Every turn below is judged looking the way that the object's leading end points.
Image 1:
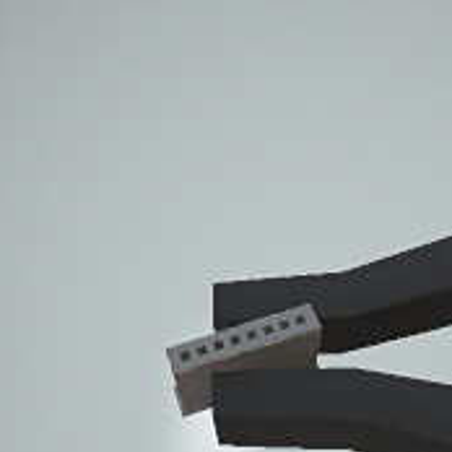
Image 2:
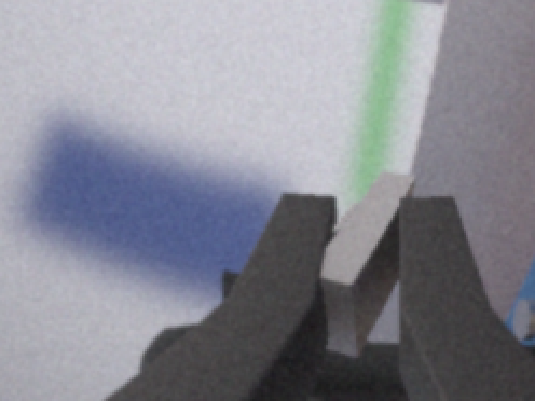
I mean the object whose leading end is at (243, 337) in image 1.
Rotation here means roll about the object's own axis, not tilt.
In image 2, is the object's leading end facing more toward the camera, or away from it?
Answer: away

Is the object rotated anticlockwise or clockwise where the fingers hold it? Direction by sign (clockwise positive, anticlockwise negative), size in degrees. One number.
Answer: 18

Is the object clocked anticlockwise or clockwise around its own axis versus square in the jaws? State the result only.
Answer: clockwise

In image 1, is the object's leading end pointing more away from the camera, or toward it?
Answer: toward
